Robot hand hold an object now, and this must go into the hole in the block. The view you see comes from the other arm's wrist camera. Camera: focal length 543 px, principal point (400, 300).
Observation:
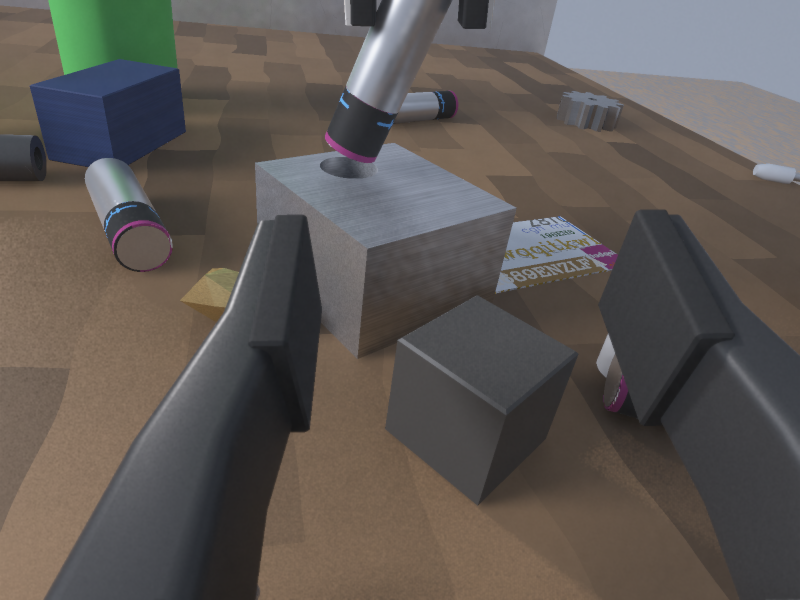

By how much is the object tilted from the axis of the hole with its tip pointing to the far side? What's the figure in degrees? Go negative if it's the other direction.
1
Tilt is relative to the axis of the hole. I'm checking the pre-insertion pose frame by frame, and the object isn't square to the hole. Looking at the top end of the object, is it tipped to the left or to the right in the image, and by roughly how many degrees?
To the right, about 20°
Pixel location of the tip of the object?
(350, 148)
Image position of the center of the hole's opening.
(349, 167)
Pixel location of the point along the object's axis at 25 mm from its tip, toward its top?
(377, 87)
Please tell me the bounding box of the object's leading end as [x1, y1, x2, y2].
[324, 133, 375, 163]
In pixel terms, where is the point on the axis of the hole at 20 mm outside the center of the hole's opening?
(352, 115)
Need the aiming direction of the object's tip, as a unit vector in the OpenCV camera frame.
[-0.44, 0.74, 0.51]
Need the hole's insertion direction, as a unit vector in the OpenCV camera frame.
[-0.11, 0.82, 0.56]
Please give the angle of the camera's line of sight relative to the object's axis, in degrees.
71
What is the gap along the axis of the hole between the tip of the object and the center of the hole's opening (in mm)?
7.8
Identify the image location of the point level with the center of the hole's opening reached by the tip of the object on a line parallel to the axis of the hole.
(348, 168)
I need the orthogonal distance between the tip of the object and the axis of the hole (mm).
1.0
